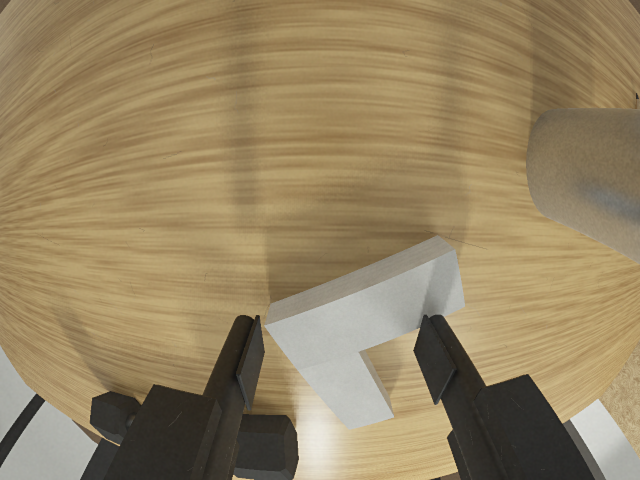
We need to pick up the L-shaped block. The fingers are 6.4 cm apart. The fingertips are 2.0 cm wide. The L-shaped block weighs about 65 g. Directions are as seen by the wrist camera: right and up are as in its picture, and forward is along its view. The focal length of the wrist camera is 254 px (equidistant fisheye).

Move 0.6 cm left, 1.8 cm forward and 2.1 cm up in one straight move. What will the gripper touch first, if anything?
The L-shaped block
